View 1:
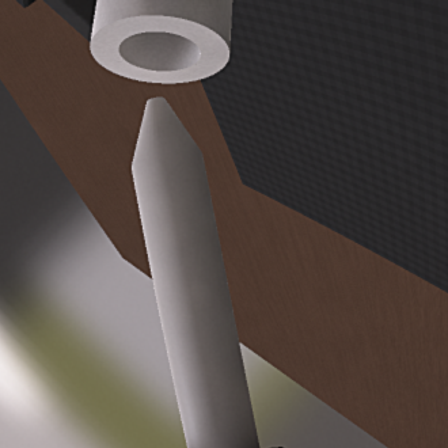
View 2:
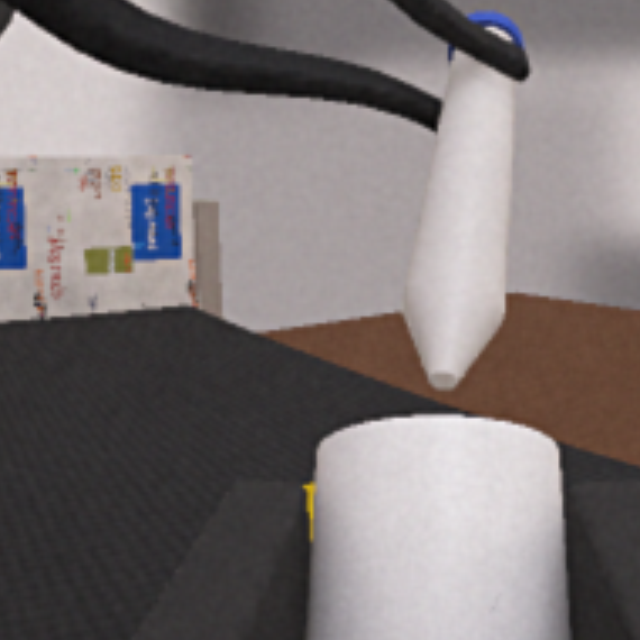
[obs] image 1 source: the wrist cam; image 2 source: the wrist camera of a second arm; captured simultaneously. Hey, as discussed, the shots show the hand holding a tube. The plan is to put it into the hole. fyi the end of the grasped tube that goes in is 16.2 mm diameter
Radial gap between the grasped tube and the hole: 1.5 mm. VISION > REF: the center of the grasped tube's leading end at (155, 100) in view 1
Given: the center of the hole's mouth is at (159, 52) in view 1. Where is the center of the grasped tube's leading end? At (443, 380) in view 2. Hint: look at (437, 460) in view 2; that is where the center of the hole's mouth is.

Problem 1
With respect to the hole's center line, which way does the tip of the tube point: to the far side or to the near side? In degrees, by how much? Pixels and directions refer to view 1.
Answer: Near side, 7°
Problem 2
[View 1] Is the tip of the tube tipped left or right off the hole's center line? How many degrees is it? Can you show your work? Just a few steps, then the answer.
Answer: Tip at (155, 100)
50 mm back along its center line: (197, 316)
If it were straight, that would be at (139, 320)
The difference has a component of 58.5 px right
At about 4.63 px/mm, that's 58.5 / 4.63 = 12.6 mm
Its tail end leans asin(12.6 / 50) = 15° that way, so its tip points left
Answer: Left, 15°
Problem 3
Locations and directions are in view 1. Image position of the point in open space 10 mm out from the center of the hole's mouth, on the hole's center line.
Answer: (155, 90)
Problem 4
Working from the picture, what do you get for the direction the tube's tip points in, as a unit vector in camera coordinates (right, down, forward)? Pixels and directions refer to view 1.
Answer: [-0.19, -0.98, -0.07]
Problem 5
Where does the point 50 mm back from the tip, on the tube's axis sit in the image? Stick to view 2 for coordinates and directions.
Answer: (469, 180)
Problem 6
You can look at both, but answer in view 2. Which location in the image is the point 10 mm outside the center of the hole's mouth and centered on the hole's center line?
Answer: (437, 394)
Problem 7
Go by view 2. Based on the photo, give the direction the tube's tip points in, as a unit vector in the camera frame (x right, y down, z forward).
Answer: [-0.11, 0.56, -0.82]
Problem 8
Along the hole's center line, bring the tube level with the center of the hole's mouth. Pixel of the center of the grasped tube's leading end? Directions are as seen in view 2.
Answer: (443, 460)
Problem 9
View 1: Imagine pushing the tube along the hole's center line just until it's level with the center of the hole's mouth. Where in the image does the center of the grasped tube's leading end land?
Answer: (160, 54)
